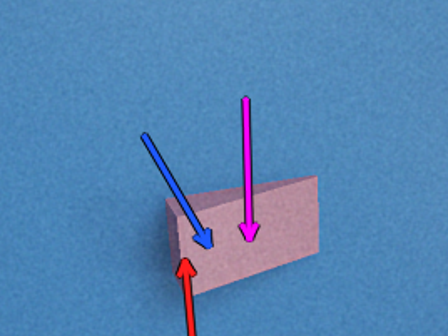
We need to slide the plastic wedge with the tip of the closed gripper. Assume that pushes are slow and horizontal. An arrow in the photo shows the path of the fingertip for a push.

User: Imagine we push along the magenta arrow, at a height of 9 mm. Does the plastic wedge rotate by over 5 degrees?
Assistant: Yes
